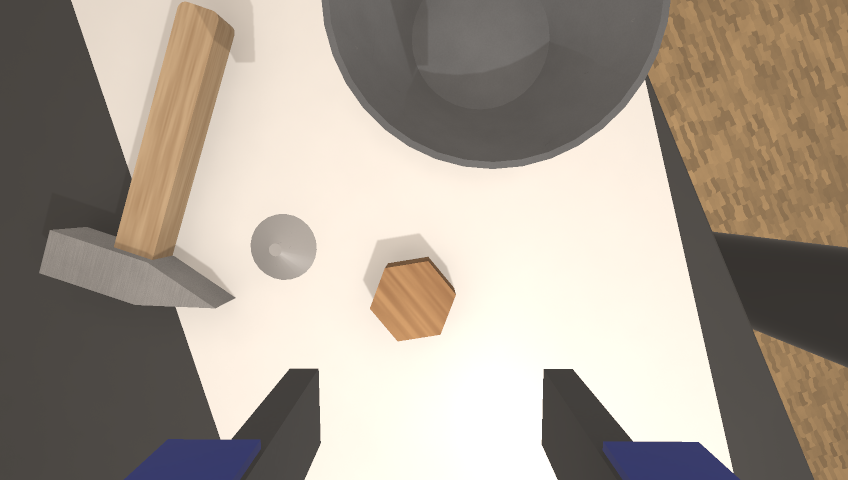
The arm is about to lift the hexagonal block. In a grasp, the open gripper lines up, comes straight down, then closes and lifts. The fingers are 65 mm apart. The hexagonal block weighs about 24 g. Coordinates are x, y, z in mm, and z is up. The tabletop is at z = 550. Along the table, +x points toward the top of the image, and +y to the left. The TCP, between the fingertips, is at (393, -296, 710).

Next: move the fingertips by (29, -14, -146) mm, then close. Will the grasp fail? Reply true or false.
true

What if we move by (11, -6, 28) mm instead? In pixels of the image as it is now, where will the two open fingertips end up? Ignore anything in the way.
(314, 416) and (602, 417)

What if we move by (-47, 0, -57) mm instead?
(356, 444) and (504, 445)
